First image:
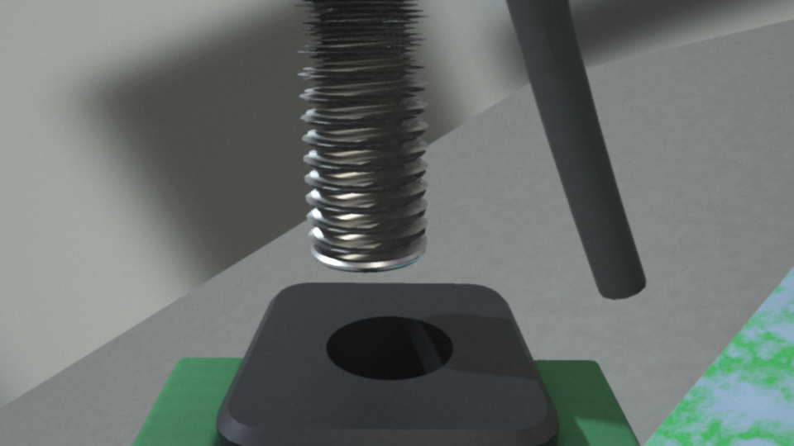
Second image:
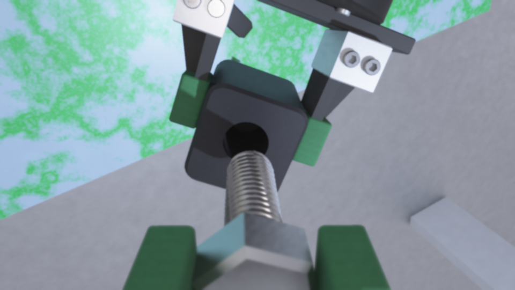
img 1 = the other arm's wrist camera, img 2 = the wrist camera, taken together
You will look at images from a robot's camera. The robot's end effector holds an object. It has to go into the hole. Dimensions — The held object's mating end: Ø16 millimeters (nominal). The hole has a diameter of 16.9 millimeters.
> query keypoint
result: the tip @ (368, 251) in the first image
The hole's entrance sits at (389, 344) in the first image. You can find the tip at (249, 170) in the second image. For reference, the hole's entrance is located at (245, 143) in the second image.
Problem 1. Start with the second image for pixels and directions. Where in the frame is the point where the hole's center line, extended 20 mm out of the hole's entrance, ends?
(245, 169)
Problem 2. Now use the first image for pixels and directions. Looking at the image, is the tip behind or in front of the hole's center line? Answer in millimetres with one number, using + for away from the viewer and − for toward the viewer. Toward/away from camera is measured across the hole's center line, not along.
4.0
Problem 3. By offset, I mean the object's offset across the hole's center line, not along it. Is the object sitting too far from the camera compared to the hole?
Yes
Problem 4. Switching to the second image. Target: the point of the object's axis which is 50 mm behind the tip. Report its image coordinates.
(256, 279)
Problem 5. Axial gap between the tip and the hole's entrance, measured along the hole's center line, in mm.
11.8 mm
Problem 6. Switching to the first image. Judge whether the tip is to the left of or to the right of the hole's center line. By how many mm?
left, 2.8 mm
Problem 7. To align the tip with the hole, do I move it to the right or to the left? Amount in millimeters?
right, 2.8 mm
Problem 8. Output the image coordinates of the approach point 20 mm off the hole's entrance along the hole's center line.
(391, 199)
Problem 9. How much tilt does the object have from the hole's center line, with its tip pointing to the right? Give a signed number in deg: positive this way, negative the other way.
1
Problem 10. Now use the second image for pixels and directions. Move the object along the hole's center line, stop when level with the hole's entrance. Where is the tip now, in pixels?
(249, 154)
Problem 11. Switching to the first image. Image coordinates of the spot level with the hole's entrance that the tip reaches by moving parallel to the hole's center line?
(368, 330)
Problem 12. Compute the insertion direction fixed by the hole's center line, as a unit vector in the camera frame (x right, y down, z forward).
[-0.01, 0.96, 0.30]
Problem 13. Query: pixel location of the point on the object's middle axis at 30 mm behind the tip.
(362, 12)
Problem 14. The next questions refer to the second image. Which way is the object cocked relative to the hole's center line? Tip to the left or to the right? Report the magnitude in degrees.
left, 1°
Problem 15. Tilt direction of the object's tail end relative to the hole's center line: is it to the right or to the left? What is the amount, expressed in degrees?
right, 1°
